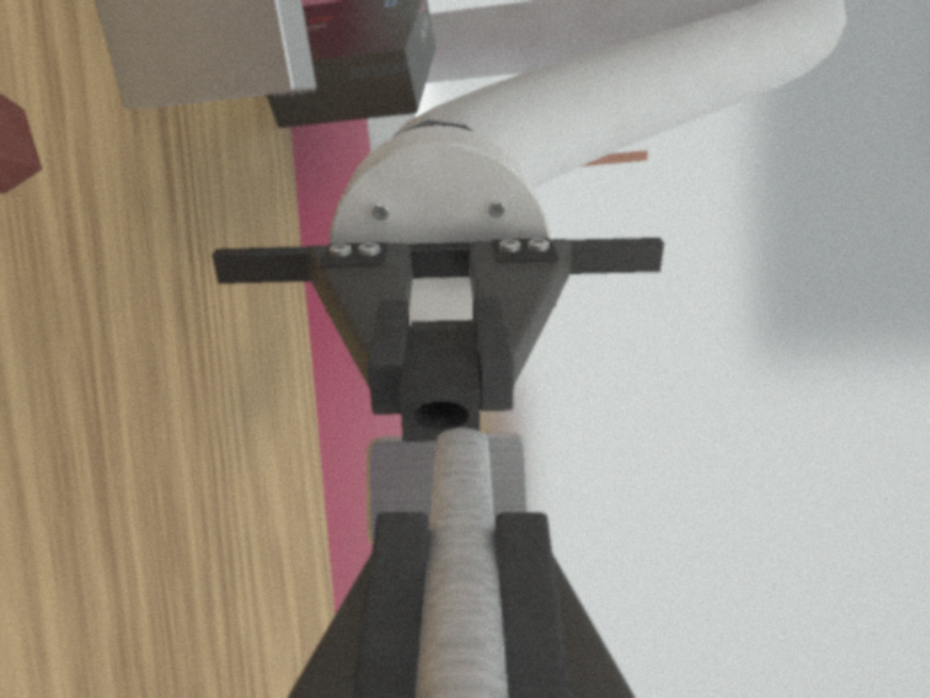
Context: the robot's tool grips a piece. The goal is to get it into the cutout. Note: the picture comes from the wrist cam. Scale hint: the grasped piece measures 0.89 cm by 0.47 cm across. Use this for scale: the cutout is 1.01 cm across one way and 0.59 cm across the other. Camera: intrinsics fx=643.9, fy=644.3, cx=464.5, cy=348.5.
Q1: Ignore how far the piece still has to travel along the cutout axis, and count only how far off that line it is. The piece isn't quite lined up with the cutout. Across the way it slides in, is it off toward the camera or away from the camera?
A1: away

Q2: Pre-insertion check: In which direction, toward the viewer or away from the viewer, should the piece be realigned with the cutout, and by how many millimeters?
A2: Toward the viewer, 0.7 mm

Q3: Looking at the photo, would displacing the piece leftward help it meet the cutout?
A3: Yes

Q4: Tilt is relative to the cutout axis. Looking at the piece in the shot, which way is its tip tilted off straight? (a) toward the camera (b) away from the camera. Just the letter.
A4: b
